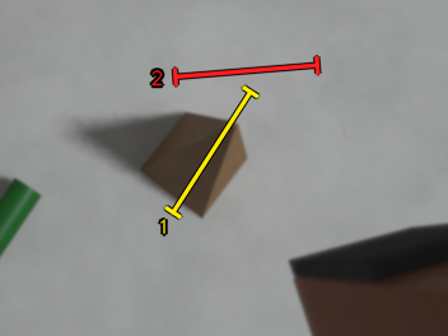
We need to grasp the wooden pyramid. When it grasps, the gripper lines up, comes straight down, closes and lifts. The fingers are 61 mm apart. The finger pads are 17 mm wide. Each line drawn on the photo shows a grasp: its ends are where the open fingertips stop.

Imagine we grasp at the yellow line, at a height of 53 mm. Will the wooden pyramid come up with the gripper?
Yes
